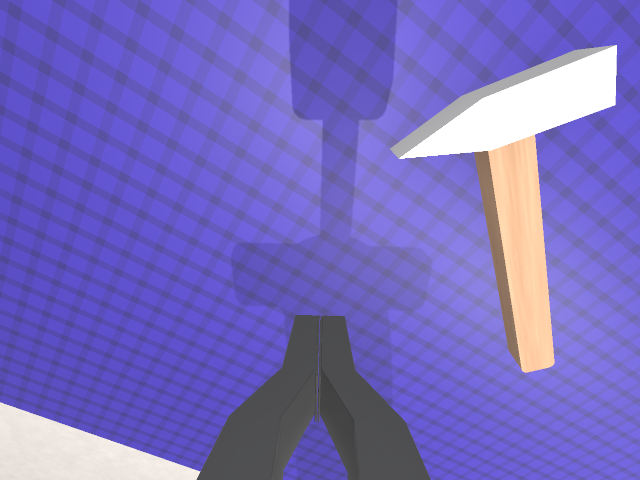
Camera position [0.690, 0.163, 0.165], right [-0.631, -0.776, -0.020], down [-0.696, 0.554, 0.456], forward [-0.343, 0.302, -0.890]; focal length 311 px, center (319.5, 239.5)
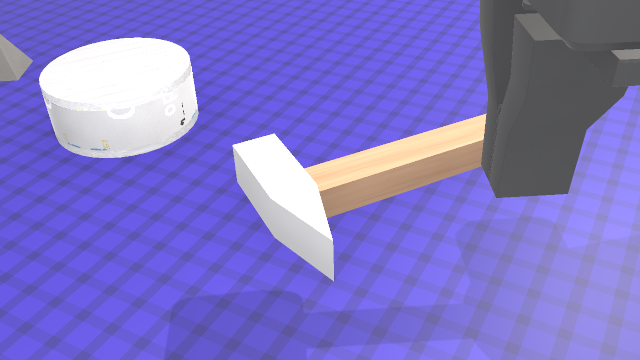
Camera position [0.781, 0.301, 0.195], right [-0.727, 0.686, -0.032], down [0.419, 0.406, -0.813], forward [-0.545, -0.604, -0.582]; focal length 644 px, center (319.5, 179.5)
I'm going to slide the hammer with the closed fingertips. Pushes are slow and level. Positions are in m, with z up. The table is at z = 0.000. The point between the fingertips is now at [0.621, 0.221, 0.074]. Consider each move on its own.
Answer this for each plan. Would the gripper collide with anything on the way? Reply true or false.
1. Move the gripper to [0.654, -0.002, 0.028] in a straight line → true
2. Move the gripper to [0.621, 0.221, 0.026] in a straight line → false
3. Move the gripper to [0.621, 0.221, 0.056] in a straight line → false
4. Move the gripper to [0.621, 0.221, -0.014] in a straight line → true
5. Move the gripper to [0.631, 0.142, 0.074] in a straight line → false
